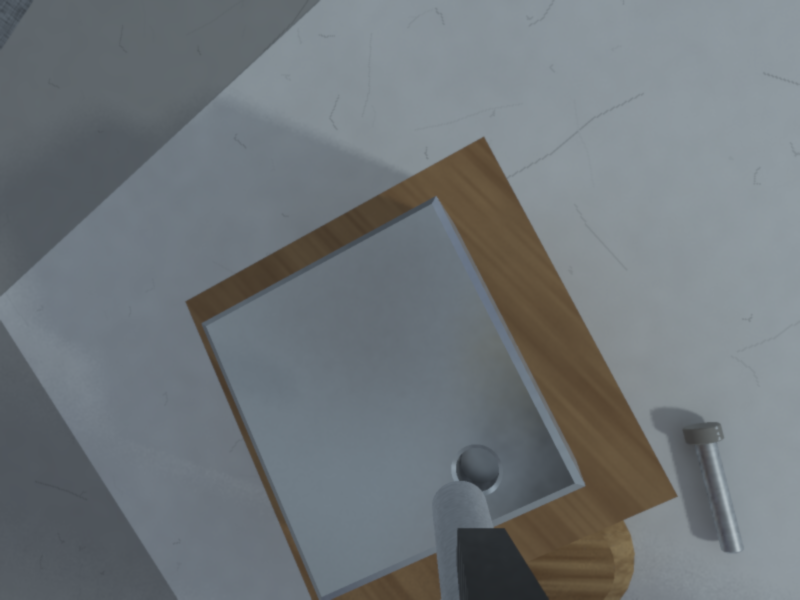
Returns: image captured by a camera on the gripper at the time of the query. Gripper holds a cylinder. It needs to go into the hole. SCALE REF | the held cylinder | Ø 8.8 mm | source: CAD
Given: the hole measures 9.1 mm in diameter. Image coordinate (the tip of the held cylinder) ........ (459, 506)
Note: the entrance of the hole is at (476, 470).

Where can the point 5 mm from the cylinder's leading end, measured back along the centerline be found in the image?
(462, 522)
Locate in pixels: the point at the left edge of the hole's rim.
(455, 469)
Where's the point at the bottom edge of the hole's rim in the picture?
(477, 492)
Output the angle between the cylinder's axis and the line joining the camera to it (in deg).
30
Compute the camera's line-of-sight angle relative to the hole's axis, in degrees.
12
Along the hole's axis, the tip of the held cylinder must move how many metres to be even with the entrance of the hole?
Can't tell exactly from nearly end-on: probably 0.022 to 0.037 m. A look from the side would help.
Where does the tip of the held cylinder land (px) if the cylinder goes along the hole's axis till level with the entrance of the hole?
(477, 470)
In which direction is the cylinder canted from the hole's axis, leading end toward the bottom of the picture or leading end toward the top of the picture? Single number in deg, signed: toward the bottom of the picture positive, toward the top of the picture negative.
-16
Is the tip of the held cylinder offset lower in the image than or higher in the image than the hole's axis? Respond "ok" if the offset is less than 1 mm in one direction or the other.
ok
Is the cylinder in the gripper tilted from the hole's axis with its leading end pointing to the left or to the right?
Left
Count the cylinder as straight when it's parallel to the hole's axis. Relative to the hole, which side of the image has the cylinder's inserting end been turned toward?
Left
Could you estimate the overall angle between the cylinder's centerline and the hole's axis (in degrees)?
20
